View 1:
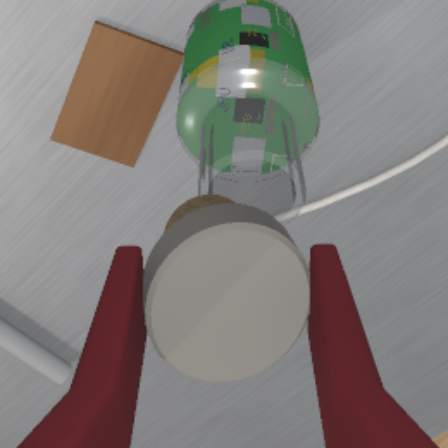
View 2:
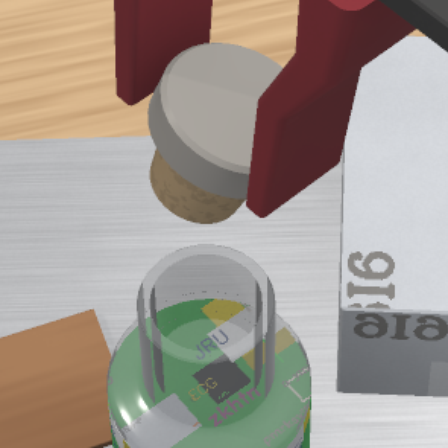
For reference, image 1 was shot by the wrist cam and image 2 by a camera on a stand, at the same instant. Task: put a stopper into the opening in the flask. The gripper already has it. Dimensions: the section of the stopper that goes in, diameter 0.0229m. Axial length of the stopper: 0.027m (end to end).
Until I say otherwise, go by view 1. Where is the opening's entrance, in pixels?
(252, 195)
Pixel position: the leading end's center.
(206, 235)
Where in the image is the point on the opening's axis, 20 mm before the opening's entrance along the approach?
(255, 254)
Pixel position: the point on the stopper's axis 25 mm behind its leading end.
(230, 301)
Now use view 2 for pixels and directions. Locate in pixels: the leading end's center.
(195, 183)
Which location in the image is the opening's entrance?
(206, 301)
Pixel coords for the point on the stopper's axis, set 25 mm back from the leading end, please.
(237, 109)
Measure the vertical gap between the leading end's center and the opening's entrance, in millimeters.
23 mm
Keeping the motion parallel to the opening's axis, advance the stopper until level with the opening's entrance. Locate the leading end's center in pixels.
(198, 245)
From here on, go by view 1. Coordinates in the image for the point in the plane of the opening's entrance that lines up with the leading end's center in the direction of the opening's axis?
(209, 170)
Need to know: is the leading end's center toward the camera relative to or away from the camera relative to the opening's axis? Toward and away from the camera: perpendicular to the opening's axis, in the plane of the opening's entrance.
toward
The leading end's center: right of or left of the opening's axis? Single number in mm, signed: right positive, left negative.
-11
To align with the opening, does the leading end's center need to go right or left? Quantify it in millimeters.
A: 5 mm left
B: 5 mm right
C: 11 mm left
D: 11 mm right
D
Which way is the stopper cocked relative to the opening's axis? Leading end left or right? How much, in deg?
left, 12 degrees
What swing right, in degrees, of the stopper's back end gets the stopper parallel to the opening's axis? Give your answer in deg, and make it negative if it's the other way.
-12
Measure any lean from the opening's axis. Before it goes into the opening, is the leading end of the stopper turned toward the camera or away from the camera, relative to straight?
away
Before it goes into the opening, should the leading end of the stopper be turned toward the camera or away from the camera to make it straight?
toward
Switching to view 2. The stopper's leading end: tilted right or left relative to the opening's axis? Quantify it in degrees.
left, 20 degrees
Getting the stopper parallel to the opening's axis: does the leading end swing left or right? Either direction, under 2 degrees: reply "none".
right
